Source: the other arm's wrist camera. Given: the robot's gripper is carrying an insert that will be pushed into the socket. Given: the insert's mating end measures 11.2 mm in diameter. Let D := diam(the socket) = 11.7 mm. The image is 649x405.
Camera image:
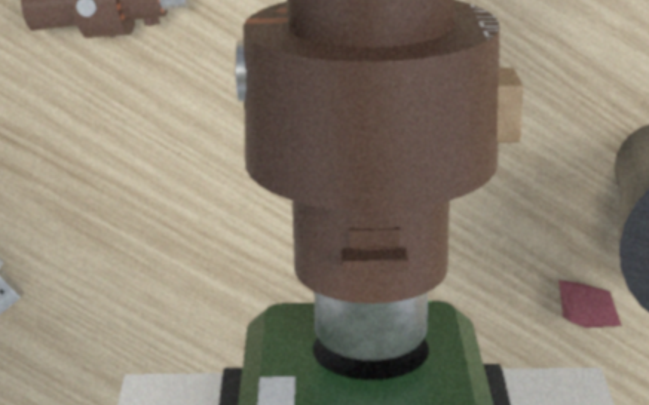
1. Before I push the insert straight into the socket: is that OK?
Yes. It's lined up and straight, so push it straight in.
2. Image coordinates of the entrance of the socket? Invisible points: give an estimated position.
(370, 348)
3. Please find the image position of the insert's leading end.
(370, 331)
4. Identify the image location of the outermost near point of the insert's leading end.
(370, 359)
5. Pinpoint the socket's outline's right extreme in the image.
(429, 349)
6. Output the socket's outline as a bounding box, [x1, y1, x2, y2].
[313, 319, 429, 380]
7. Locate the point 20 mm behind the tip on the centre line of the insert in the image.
(370, 145)
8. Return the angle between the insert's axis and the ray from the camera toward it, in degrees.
59
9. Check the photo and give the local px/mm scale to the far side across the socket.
5.3
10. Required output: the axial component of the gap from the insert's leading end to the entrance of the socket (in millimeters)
2.0
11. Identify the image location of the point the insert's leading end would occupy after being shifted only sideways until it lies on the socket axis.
(370, 331)
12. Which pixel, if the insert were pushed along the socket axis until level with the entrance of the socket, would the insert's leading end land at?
(370, 348)
